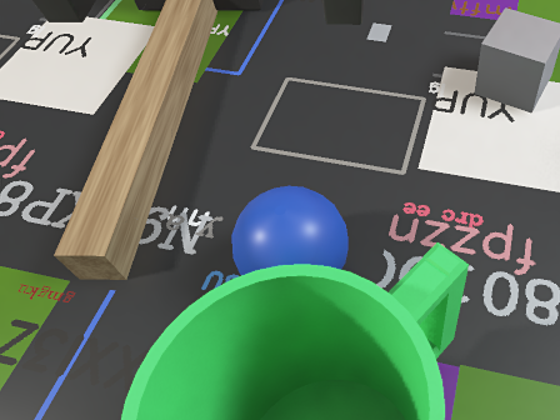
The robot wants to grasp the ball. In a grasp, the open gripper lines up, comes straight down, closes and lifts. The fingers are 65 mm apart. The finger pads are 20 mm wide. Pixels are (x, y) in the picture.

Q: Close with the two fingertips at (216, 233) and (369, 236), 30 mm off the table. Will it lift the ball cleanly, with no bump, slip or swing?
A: Yes.
